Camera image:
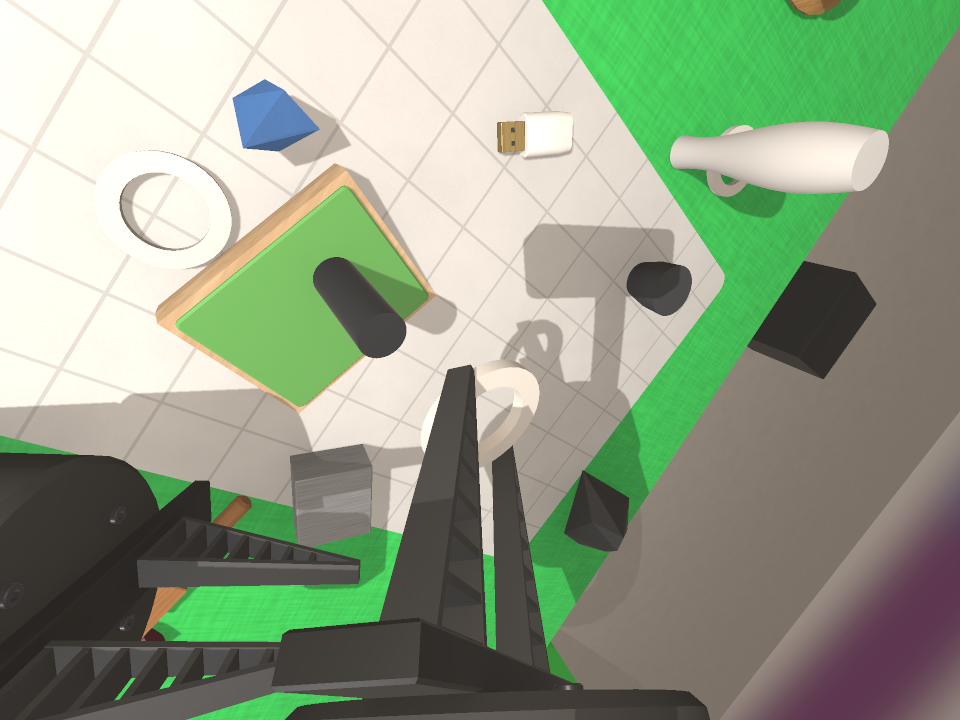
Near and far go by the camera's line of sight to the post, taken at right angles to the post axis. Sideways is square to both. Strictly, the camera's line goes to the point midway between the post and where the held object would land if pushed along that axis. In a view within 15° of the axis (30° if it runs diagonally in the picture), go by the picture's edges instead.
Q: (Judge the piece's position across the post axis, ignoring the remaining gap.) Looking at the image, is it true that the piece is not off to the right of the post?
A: No
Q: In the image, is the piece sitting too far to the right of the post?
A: Yes
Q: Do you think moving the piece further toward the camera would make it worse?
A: No
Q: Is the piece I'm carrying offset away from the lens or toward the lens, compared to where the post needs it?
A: It's offset away from the lens.
